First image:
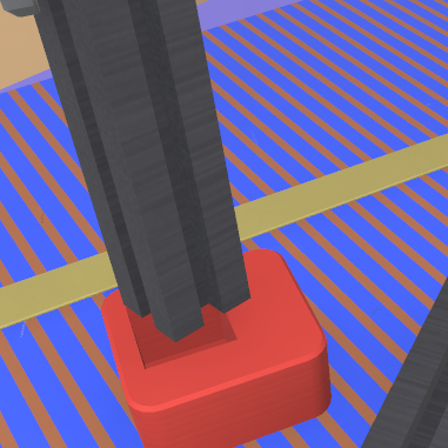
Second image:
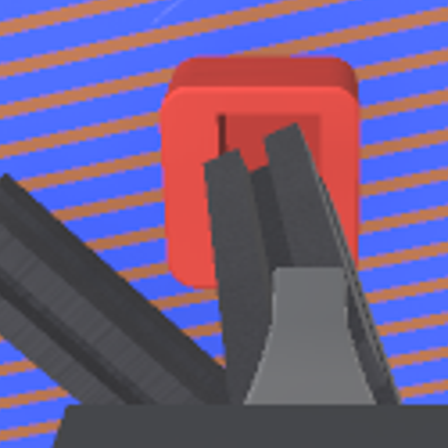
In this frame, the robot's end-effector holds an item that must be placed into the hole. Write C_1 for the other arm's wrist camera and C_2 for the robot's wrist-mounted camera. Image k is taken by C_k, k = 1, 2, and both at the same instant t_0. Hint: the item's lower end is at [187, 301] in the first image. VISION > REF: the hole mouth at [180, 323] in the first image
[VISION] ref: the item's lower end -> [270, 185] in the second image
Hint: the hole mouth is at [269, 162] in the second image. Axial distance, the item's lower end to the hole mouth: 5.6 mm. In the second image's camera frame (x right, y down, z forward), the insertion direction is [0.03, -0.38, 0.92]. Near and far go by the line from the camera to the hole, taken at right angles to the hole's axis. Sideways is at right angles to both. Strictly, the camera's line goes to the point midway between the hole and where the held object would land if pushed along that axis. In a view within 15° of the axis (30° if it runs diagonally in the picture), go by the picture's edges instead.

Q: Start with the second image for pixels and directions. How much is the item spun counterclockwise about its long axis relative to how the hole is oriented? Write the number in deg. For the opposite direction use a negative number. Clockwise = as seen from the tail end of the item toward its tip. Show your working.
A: Across its tip, its midline runs from [224, 205] to [316, 165]
Matched to the hole, that would run from [219, 188] to [320, 182]
So it's rolled about 22° counterclockwise
Final answer: 22

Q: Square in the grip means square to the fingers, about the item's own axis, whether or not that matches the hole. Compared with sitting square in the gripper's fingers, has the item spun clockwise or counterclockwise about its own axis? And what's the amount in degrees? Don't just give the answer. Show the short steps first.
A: Across its tip, its midline runs from [224, 205] to [316, 165]
Square in the fingers, that would run from [219, 187] to [320, 183]
So it's rolled about 22° counterclockwise
Final answer: Counterclockwise, 22 degrees

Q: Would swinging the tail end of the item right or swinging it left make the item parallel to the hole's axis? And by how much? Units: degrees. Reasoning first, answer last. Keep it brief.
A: Tip at [270, 185]
30 mm back along its center line: [286, 253]
If it were straight, that would be at [263, 251]
The difference has a component of 22.7 px right
At about 5.73 px/mm, that's 22.7 / 5.73 = 4.0 mm
Its tail end leans asin(4.0 / 30) = 8° that way, so its tip points left
Final answer: Left, 8 degrees

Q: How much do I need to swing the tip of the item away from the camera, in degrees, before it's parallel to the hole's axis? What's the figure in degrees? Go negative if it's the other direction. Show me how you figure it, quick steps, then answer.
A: Tip at [270, 185]
30 mm back along its center line: [286, 253]
If it were straight, that would be at [263, 251]
The difference has a component of 0.4 px away from the camera
At about 5.21 px/mm, that's 0.4 / 5.21 = 0.1 mm
Its tail end leans asin(0.1 / 30) = 0° that way
Final answer: 0

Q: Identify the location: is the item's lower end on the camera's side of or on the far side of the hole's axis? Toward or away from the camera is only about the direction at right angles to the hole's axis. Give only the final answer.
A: Far side

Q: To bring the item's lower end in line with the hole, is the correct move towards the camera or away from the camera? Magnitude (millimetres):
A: Towards, 2.6 mm
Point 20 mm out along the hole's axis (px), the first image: [162, 256]
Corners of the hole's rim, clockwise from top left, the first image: [125, 307], [212, 281], [237, 339], [144, 369]
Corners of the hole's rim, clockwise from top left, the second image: [217, 113], [320, 113], [320, 209], [220, 209]
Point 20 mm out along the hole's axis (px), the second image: [265, 201]
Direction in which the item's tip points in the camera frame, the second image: [-0.10, -0.39, 0.91]
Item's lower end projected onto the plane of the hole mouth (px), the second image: [271, 174]
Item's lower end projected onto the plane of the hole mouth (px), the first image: [191, 318]
